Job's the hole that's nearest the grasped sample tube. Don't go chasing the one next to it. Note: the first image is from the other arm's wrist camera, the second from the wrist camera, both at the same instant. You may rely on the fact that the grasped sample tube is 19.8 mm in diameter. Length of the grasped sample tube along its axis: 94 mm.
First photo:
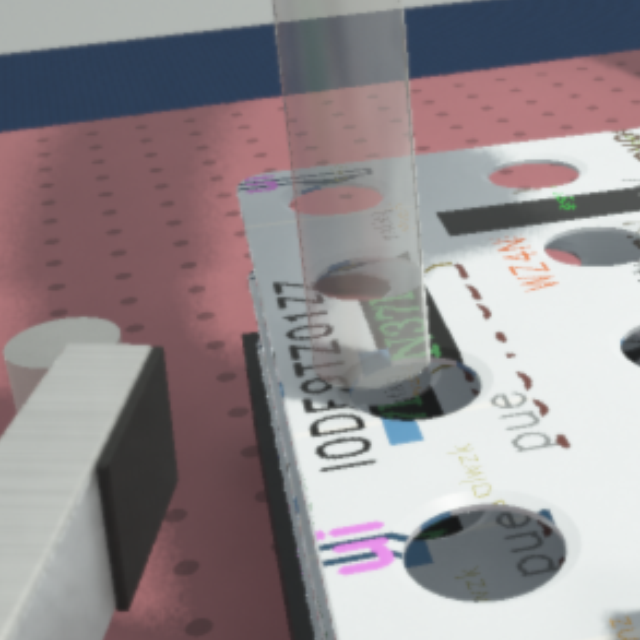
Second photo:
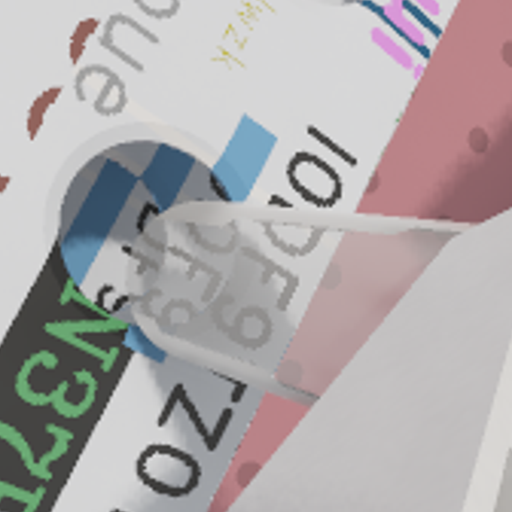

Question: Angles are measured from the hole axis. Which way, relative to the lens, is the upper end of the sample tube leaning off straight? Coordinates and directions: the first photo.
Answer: Away from the lens
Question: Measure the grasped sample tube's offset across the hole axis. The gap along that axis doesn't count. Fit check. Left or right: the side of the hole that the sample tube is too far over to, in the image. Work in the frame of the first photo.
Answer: Left
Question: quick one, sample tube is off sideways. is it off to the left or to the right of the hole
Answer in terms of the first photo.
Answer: to the left
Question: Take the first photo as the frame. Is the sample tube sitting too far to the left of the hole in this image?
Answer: Yes
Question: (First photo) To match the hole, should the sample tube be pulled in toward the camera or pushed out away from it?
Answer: Pulled in
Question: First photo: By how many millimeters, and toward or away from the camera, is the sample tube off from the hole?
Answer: 2 mm away from the camera.
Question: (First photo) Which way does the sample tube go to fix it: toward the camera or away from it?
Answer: Toward the camera, 2 mm.
